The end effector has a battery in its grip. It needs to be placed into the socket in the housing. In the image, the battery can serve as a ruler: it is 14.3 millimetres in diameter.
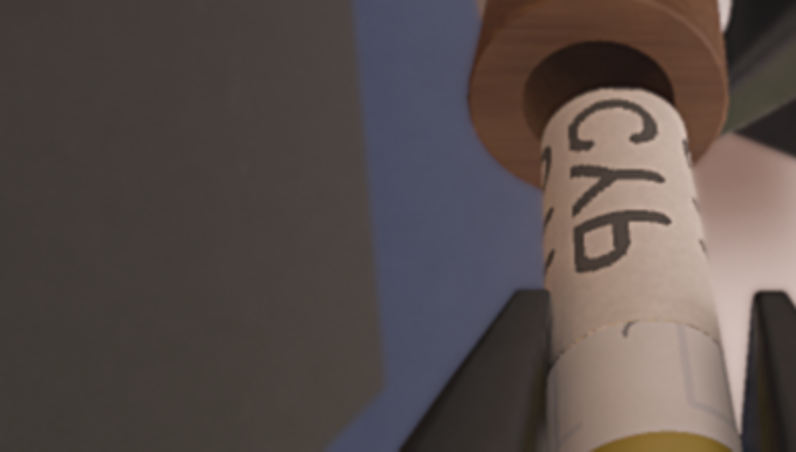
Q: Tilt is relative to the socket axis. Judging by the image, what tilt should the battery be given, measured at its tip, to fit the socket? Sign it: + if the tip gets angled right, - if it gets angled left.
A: 5°
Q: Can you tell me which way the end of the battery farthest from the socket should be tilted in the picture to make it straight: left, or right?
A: Left
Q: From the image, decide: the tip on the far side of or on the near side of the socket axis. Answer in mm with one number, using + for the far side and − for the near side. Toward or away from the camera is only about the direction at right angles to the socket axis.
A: 0
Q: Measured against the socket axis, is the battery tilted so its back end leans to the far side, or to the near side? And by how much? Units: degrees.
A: 2 deg to the far side
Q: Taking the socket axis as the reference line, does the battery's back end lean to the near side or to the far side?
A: far side
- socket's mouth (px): x=599, y=103
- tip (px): x=614, y=142
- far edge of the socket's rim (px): x=596, y=163
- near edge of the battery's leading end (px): x=617, y=85
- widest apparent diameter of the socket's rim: 153 px
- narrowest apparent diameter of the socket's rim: 122 px
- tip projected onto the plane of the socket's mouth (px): x=615, y=107
